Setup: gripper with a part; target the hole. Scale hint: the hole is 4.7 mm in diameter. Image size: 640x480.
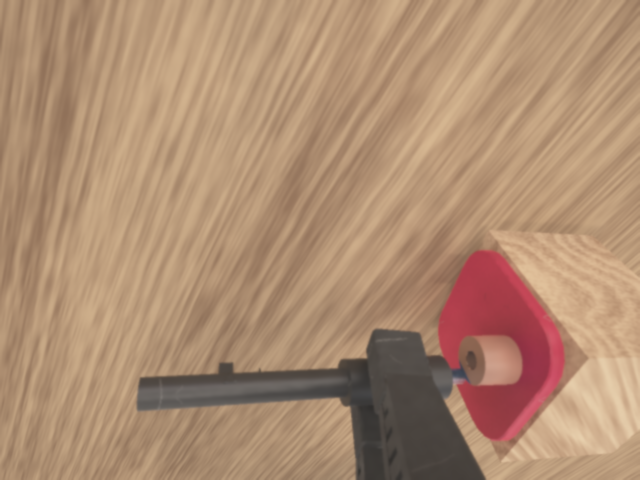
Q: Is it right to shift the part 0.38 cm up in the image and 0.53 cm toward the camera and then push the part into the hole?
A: Not yet. Swing the part's back end 4.0 degrees away from the camera, pivoting on its tip. Then make that move, and slide it straight in.
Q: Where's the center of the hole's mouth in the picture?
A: [471, 360]
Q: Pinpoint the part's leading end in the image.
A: [461, 375]
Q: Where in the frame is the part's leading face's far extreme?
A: [456, 375]
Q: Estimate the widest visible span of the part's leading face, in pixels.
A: 16 px
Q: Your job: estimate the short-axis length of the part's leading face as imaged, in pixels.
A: 9 px
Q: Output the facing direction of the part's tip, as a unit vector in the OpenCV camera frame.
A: [0.96, 0.05, 0.29]
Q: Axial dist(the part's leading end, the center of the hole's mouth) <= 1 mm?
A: Yes
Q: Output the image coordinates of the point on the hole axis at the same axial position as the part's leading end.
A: [470, 360]
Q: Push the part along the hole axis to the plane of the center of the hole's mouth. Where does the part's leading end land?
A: [462, 375]
